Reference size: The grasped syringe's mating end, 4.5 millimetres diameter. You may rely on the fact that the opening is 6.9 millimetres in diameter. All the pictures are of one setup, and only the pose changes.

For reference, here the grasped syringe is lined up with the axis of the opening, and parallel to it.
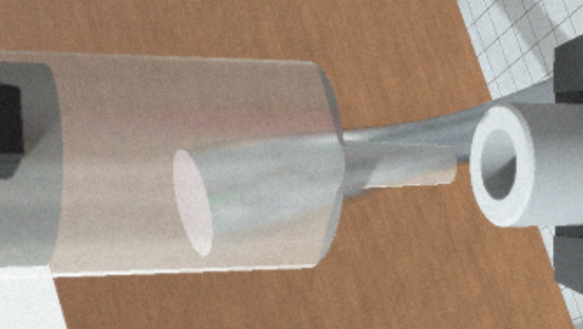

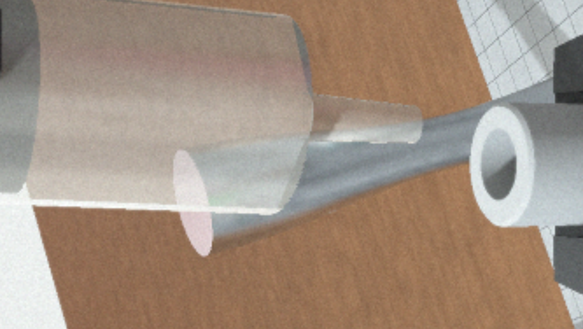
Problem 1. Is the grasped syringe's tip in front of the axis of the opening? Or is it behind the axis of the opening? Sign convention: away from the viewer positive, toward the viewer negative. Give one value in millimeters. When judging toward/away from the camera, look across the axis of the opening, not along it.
5
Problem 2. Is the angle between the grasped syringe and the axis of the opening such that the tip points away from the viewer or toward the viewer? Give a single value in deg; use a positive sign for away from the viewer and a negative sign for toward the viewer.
0
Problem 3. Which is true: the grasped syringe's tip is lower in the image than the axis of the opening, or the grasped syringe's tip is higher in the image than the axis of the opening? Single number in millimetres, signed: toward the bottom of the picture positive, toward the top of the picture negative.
-4
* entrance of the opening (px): (498, 164)

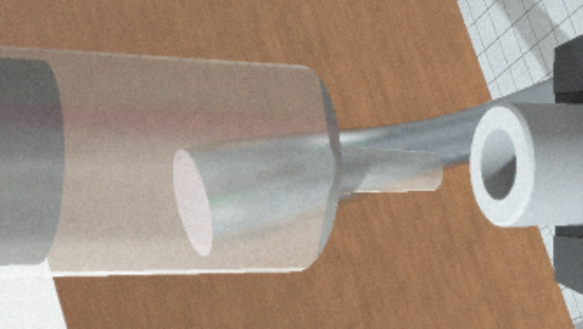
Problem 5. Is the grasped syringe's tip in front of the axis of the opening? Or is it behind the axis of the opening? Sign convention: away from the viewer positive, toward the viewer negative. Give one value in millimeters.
2
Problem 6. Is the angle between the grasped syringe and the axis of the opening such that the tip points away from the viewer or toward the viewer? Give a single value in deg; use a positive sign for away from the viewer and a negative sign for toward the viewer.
4
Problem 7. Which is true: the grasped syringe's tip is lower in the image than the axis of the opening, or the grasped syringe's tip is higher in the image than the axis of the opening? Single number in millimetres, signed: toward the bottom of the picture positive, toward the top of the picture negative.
1
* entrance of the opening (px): (498, 164)

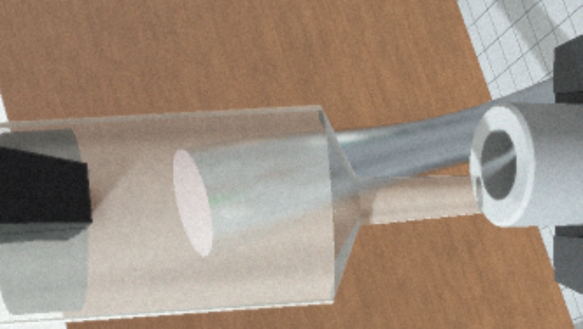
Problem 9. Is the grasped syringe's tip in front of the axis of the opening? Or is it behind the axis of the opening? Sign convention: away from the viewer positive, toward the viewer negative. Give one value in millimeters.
-1
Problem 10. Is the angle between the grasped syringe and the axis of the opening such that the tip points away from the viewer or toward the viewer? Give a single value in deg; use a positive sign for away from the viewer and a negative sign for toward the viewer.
-19
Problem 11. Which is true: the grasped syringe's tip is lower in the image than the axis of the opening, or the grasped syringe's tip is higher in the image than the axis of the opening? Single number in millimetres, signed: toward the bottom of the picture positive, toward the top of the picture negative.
3
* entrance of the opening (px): (498, 164)

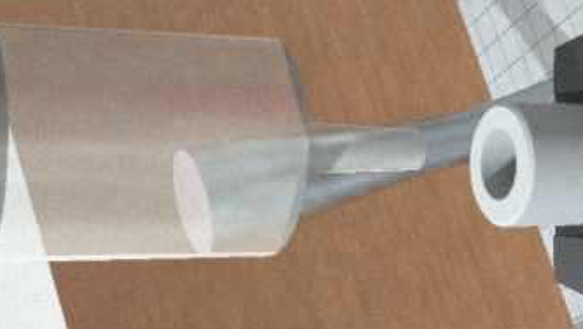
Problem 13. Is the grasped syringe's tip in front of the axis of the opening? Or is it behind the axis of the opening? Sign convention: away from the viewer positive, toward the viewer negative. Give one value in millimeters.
-4
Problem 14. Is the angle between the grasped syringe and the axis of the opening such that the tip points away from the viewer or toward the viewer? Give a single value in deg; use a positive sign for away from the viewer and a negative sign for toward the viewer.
1
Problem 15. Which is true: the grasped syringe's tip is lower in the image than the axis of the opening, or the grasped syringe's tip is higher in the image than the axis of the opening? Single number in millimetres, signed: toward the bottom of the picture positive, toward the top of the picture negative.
-1
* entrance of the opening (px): (498, 164)

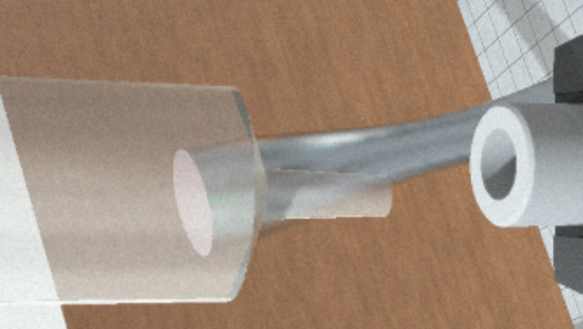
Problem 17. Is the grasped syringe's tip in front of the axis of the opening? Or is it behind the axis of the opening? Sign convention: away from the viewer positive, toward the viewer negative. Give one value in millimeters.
-2
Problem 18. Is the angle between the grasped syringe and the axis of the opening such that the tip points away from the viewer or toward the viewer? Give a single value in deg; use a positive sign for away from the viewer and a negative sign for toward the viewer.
-4
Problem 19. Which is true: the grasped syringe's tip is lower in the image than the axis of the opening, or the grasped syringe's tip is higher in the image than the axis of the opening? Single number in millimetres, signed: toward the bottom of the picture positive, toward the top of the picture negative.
3
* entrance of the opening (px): (498, 164)

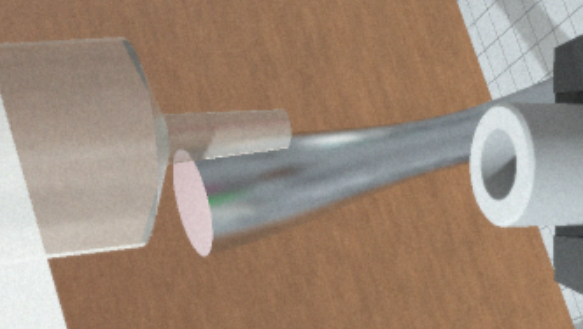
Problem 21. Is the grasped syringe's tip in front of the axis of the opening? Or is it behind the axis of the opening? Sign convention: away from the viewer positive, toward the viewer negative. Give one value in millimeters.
5
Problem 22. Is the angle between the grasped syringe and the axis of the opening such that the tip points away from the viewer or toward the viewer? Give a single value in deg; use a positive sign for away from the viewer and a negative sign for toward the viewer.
-1
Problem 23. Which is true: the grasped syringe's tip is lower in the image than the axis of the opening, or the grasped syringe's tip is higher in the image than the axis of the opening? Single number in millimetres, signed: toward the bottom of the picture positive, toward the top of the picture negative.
-3
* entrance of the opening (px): (498, 164)

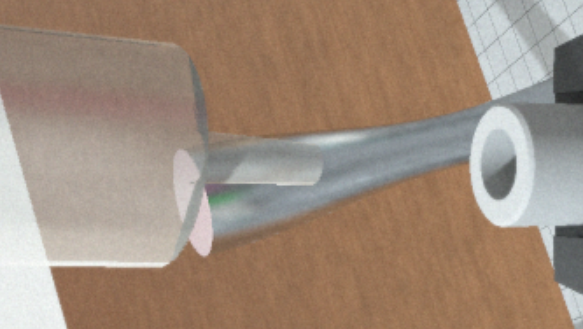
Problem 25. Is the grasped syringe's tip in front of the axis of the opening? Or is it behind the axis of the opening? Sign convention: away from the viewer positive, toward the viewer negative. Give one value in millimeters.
-1
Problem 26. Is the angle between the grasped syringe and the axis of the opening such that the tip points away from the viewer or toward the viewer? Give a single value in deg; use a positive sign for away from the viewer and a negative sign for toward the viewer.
8
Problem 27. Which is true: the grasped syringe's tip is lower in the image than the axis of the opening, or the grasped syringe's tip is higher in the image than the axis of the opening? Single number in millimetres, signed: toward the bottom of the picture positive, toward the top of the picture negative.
0
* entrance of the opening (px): (498, 164)
